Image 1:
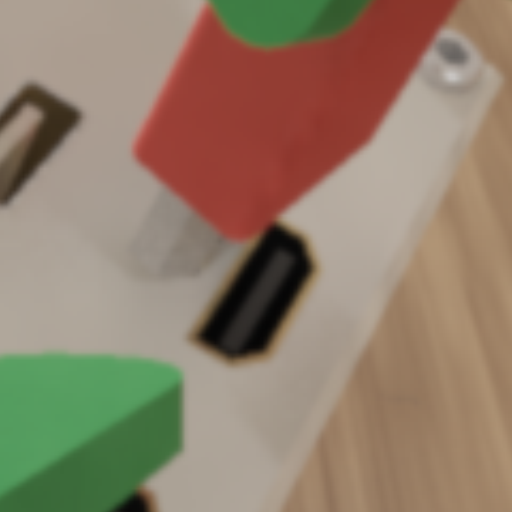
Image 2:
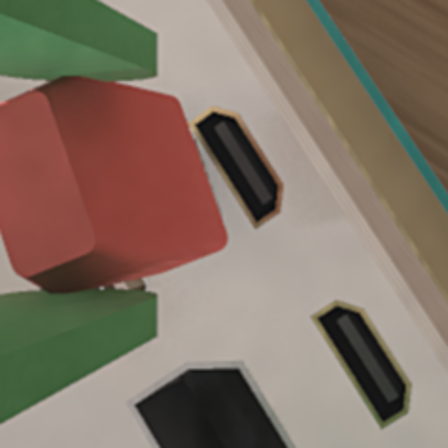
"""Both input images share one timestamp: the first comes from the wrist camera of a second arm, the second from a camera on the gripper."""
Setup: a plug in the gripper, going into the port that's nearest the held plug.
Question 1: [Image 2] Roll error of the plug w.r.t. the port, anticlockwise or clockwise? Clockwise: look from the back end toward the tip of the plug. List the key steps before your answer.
Across its tip, its midline runs from (174, 130) to (213, 239)
Matched to the port, that would run from (163, 136) to (224, 234)
So it's rolled about 13° clockwise
=> Clockwise
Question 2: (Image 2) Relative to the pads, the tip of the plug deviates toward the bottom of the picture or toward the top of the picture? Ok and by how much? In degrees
0 deg
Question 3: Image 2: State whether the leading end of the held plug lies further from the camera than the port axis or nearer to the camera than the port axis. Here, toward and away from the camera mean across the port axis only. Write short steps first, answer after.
Image 2: tip at (193, 184), port at (241, 162)
Image 1: tip at (209, 227), port at (262, 293)
Let g be the gap along the axis, d the offset away from image 2's camera, and s the offset downward in image 2
s ≈ 2.9 mm
In image 2 it looks 5.4 mm out along the axis: 0.31 g + 0.95 d - 0.04 s = 5.4
In image 1 it looks 2.0 mm out along the axis: 0.7 g + 0.41 d - 0.58 s = 2.0
Solving: g = 2.3 mm, d = 5.1 mm
=> Further
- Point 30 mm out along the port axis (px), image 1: (440, 6)
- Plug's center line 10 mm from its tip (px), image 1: (260, 137)
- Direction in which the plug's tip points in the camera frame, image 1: [-0.44, 0.69, 0.58]
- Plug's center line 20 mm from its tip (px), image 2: (121, 184)
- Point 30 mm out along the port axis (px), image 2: (138, 154)
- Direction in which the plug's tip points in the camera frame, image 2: [0.23, 0.00, 0.97]
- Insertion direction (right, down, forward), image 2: [0.23, 0.00, 0.97]
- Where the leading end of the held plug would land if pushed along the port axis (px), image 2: (200, 184)
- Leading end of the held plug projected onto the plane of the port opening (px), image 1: (198, 246)
